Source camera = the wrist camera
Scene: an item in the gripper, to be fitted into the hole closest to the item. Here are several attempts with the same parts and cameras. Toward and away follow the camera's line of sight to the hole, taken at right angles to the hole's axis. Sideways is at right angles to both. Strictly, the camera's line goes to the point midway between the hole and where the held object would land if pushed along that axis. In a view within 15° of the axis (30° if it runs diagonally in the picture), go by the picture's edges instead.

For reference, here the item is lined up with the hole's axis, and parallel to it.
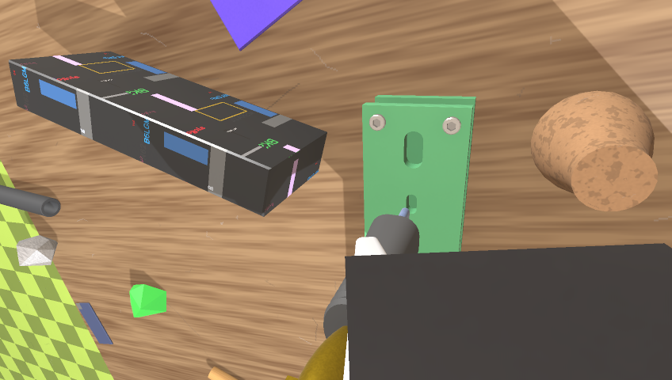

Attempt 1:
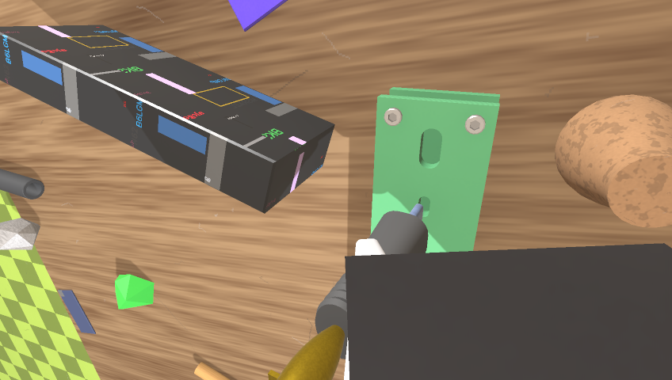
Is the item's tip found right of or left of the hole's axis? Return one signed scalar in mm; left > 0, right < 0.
1

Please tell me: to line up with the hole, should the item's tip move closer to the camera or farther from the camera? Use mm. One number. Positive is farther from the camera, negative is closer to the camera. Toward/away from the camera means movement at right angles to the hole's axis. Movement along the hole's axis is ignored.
-1

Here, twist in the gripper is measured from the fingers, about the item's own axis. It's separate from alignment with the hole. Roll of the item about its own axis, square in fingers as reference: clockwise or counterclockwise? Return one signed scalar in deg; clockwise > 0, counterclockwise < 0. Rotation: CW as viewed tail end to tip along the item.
3

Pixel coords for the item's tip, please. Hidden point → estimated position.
[418, 212]

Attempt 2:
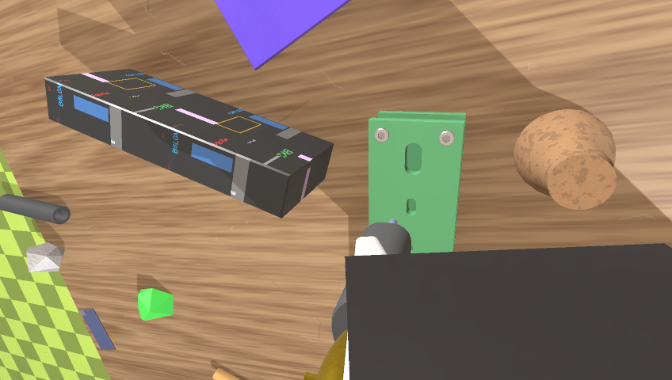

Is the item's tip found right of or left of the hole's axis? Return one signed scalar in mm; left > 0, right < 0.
3

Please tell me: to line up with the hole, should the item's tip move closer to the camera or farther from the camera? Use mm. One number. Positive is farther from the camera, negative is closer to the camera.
3

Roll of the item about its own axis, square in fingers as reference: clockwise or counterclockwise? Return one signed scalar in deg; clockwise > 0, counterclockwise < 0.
0

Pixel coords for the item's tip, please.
[393, 227]

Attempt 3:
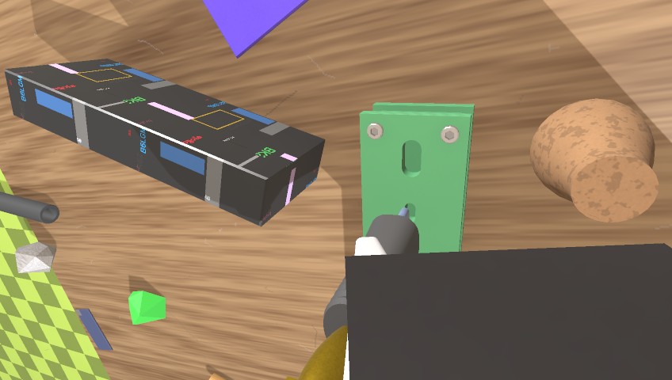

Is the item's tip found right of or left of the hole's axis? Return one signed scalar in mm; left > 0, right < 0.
1

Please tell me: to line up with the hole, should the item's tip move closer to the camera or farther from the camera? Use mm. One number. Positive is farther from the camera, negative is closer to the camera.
2

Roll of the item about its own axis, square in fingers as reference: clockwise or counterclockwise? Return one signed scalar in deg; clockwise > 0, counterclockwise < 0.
-4

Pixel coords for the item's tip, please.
[405, 216]

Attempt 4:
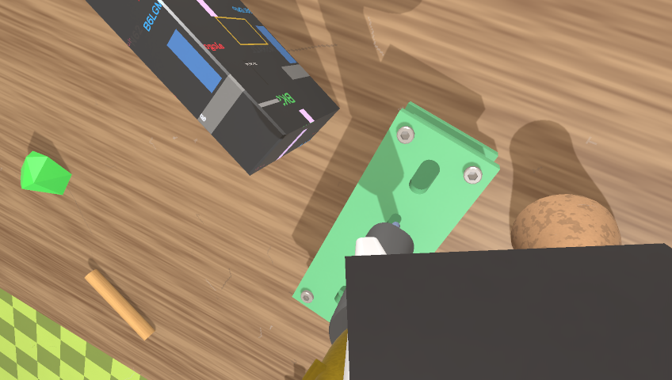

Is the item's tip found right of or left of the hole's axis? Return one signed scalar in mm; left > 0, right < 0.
-1

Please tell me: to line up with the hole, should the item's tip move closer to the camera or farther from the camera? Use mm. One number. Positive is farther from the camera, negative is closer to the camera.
-1

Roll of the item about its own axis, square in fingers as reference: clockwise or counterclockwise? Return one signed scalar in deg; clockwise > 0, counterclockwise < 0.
30

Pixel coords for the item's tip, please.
[393, 229]

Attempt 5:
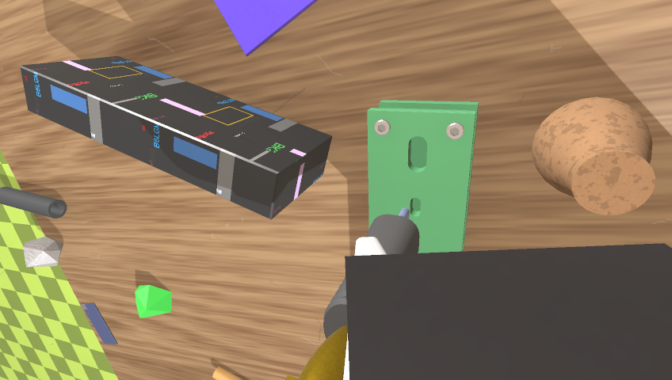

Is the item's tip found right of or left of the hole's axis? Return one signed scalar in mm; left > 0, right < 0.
2

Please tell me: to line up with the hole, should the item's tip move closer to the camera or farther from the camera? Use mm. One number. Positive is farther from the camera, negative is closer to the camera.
2

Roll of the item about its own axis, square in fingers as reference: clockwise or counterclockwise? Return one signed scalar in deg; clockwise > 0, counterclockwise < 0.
0

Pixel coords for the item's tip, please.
[405, 216]

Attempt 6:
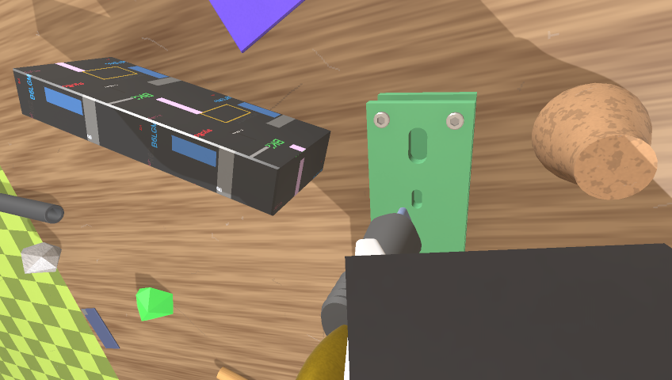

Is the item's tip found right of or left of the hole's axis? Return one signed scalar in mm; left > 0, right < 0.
1

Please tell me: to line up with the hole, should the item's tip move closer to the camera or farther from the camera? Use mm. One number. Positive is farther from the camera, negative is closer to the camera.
0

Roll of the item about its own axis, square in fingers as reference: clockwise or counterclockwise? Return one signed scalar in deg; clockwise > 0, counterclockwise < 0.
-24

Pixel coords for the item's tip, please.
[405, 215]

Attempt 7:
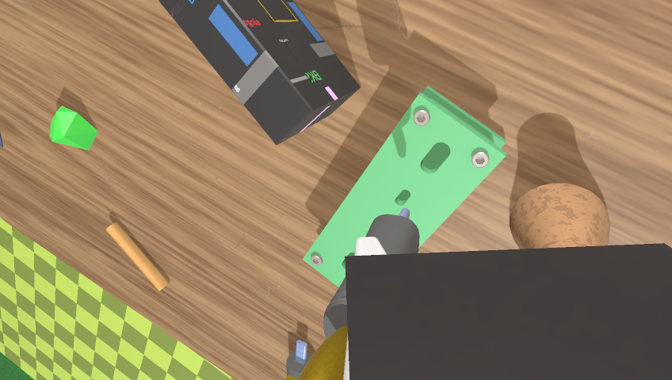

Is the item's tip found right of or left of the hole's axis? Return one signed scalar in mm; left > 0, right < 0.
-4

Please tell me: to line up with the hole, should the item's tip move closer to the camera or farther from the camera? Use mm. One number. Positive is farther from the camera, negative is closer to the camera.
3

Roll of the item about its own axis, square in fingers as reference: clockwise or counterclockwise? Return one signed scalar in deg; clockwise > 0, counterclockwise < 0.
0

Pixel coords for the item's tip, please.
[405, 216]
